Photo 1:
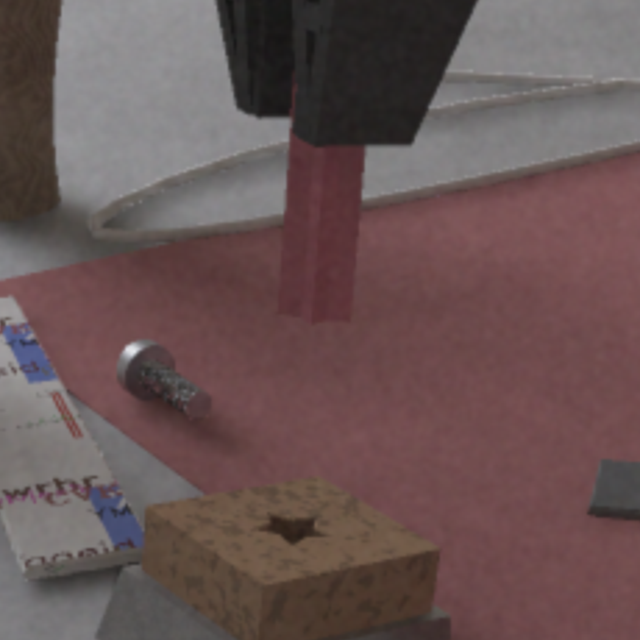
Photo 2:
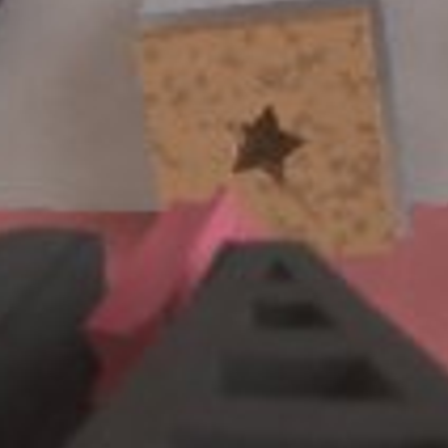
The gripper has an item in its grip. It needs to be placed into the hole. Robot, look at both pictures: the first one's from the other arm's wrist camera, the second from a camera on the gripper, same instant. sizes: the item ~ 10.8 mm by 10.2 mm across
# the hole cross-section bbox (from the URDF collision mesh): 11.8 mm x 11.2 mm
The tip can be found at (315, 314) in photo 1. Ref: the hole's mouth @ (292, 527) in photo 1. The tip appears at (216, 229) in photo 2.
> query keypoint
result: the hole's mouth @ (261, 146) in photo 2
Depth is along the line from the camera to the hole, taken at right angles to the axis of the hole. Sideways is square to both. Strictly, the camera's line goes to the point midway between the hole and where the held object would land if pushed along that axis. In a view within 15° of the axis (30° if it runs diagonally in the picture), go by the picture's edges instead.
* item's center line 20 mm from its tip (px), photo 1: (326, 176)
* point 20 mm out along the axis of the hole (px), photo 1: (305, 404)
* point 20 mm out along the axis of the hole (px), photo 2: (237, 190)
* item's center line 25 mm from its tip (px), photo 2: (167, 323)
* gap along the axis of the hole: 33.8 mm
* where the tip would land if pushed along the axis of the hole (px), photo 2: (261, 147)
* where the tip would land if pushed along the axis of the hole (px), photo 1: (293, 527)
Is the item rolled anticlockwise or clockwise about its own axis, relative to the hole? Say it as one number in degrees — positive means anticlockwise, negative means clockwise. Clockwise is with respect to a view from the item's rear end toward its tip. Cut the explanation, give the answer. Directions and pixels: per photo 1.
-7
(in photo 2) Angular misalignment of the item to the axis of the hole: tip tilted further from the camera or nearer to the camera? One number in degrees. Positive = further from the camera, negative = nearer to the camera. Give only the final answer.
1
